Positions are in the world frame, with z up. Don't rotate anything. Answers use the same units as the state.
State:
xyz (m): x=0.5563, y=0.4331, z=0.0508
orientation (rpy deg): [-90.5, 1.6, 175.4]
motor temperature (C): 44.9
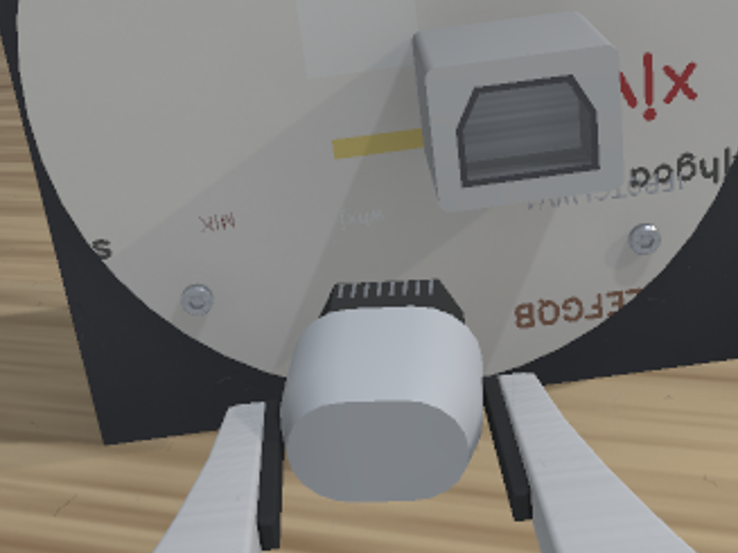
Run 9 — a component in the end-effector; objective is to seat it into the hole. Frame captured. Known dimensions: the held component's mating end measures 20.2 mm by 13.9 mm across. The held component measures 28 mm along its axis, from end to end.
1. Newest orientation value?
[-90.5, 1.6, 175.4]

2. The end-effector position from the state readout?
x=0.5563, y=0.4331, z=0.0508
